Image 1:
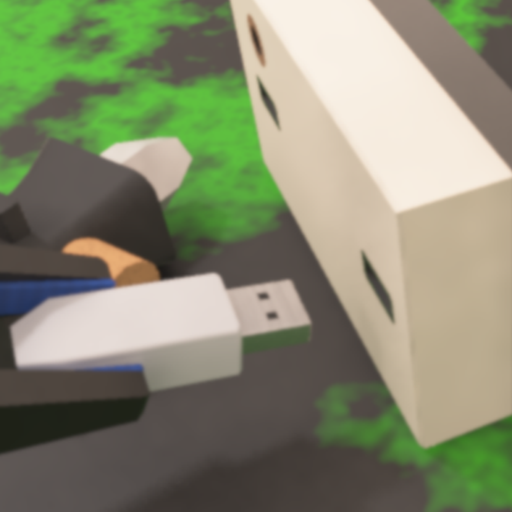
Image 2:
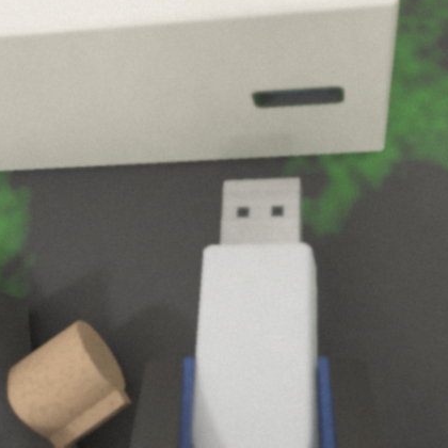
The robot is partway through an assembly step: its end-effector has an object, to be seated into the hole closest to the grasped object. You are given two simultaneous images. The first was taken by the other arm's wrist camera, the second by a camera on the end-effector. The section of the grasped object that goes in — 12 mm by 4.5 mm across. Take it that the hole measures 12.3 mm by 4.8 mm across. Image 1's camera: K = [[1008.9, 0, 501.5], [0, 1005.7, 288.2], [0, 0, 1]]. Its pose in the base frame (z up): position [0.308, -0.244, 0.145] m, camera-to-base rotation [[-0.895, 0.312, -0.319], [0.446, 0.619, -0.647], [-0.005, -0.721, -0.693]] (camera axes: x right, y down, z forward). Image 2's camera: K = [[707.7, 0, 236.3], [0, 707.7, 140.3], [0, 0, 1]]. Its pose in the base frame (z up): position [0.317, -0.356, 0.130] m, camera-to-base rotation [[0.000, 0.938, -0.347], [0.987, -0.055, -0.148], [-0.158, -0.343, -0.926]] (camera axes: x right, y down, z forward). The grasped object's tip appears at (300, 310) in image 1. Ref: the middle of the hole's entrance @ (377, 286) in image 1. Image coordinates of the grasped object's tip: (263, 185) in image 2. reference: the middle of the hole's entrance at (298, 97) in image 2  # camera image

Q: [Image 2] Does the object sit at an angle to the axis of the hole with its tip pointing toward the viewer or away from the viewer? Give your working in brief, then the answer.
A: If it were straight, the object would be seen about 73° from end-on
It's seen about 63° from end-on
Its tail end leans 73 - 63 = 10° toward the viewer, so its tip points away from the viewer
Answer: Away

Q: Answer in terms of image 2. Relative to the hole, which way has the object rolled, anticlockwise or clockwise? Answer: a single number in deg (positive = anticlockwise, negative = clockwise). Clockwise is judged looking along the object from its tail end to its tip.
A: +1

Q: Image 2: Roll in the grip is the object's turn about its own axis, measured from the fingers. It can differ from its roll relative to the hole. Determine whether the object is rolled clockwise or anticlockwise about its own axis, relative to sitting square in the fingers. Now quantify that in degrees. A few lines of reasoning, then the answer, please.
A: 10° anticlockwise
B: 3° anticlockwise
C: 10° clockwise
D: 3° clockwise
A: Across its tip, its midline runs from (226, 186) to (301, 183)
Square in the fingers, that would run from (225, 183) to (301, 186)
So it's rolled about 10° anticlockwise
Answer: A

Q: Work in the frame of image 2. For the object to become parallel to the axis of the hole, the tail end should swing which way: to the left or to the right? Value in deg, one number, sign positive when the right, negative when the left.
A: +2

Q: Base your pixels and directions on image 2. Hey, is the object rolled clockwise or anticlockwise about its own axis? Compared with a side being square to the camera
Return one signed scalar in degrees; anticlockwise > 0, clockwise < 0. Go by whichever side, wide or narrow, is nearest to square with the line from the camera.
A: +9

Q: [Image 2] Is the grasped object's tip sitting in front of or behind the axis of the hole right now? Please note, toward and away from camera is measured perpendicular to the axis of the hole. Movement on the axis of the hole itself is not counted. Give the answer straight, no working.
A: Behind

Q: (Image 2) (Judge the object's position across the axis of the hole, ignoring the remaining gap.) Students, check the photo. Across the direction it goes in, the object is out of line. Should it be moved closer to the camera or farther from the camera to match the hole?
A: Closer
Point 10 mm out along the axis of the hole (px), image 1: (320, 305)
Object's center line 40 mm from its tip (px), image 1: (47, 354)
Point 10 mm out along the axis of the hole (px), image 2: (300, 158)
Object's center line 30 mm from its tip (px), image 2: (257, 379)
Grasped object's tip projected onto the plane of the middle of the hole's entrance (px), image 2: (262, 113)
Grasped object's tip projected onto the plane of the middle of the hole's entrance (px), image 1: (367, 288)

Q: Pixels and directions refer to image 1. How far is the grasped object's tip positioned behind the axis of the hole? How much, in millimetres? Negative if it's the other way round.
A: +8.6

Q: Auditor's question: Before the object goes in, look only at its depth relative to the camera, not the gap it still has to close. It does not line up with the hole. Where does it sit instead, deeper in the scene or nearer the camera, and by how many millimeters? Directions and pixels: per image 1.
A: Deeper in the scene, 8.6 mm
